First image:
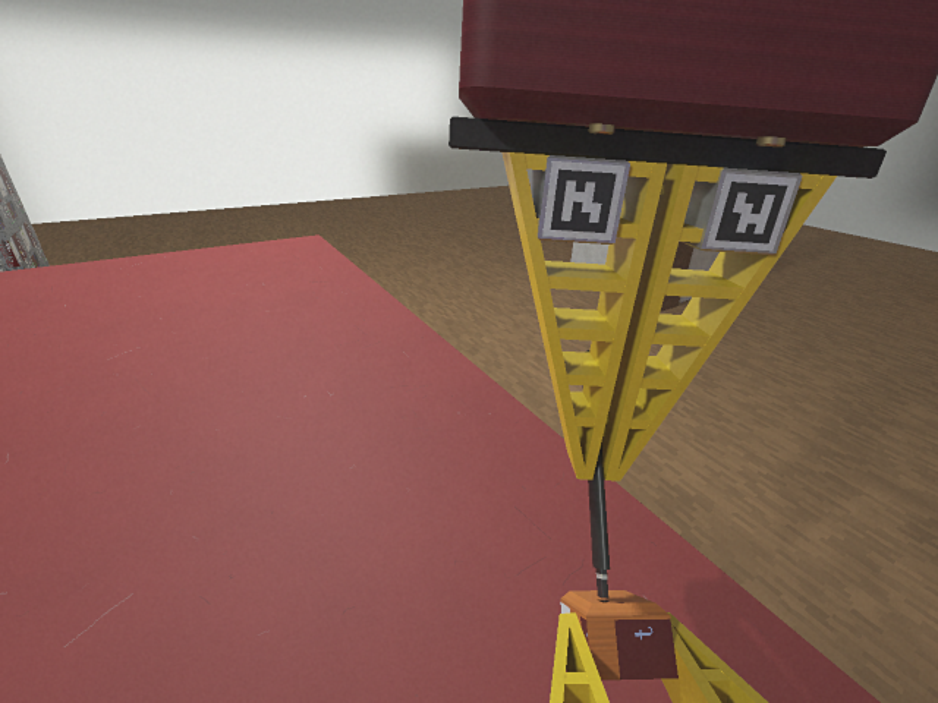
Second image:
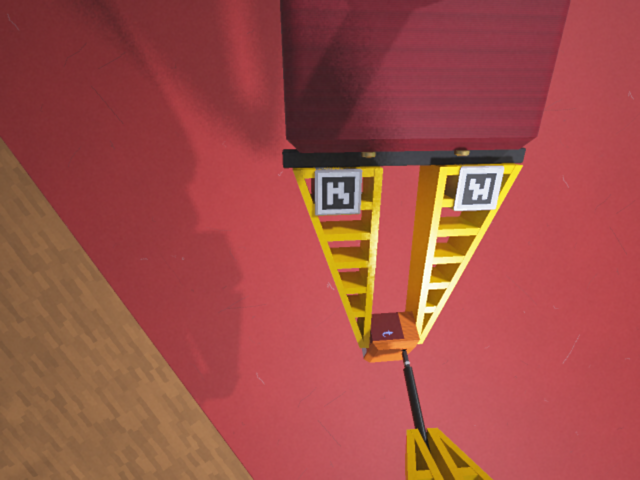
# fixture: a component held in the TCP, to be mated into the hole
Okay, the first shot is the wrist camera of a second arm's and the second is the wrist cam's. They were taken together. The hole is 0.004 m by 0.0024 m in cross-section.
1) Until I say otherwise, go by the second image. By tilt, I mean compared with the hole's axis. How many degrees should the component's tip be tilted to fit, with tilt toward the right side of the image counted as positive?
-2°
